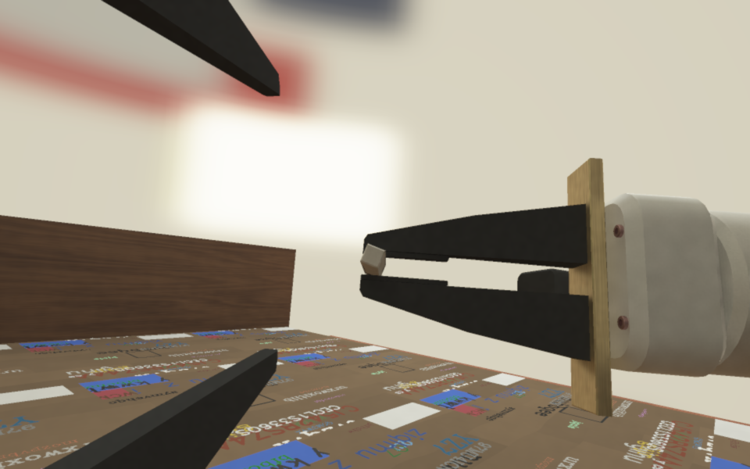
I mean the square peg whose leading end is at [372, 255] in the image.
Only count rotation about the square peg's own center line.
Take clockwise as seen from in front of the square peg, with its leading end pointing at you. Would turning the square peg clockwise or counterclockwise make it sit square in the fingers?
counterclockwise
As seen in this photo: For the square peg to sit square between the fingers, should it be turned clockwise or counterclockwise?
counterclockwise
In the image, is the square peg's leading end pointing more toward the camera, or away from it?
toward
